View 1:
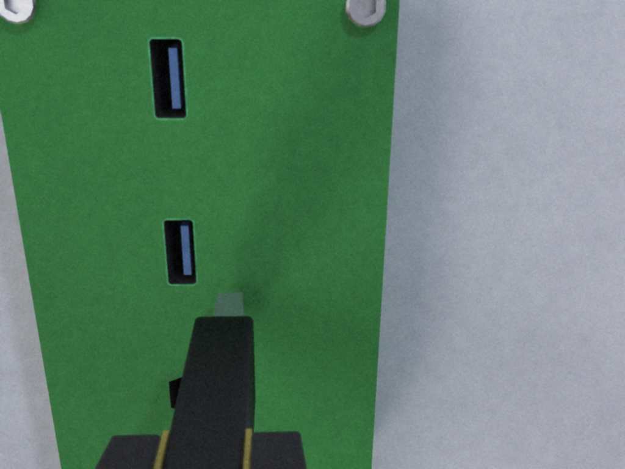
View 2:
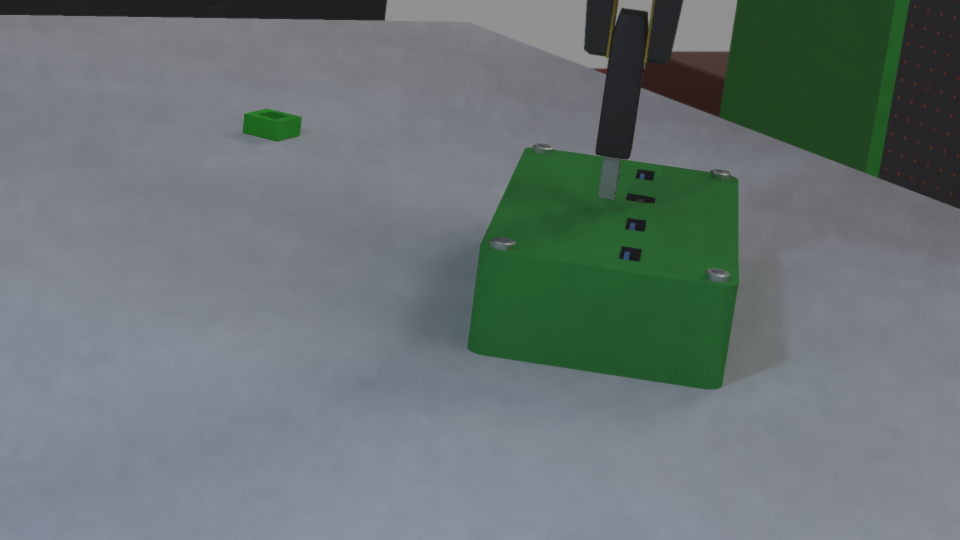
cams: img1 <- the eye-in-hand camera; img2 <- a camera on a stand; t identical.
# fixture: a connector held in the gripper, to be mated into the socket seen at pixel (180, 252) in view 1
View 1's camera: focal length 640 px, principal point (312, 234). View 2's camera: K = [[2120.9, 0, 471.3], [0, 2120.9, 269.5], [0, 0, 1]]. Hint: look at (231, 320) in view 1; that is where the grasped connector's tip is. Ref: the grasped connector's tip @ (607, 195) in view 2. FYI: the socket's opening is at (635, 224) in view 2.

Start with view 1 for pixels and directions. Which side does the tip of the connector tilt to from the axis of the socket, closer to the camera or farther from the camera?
Closer

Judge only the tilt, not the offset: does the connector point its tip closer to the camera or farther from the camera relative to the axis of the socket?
Closer

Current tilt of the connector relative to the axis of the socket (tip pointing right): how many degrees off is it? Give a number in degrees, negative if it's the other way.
0

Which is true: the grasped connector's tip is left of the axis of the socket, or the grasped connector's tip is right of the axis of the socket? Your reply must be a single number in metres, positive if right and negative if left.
0.0116

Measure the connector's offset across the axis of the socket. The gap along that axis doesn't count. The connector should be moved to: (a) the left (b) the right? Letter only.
a

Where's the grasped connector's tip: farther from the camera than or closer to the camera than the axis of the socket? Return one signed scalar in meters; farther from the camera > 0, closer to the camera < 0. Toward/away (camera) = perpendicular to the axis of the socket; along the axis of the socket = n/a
0.0093

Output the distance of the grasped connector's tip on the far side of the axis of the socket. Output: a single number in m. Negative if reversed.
0.0093

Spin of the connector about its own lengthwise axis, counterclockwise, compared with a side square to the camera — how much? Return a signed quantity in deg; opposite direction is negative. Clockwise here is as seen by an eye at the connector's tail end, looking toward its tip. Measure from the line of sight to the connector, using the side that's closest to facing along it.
8
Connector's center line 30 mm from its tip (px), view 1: (216, 435)
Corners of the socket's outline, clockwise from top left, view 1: (163, 220), (192, 219), (196, 283), (168, 284)
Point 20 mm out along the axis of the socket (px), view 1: (161, 305)
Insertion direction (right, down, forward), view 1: [-0.05, -0.37, 0.93]
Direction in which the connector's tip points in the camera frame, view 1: [-0.05, -0.41, 0.91]
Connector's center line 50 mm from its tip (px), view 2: (633, 12)
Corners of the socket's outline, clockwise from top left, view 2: (627, 217), (646, 220), (644, 232), (625, 229)
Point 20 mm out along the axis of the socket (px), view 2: (646, 152)
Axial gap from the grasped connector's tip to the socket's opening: 0.0040 m
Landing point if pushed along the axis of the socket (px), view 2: (605, 209)
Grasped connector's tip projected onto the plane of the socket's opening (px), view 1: (232, 310)

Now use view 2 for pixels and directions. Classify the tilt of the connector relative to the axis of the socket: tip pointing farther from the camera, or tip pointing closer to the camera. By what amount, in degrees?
Closer, 2°

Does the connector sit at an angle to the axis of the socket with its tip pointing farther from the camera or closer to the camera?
Closer
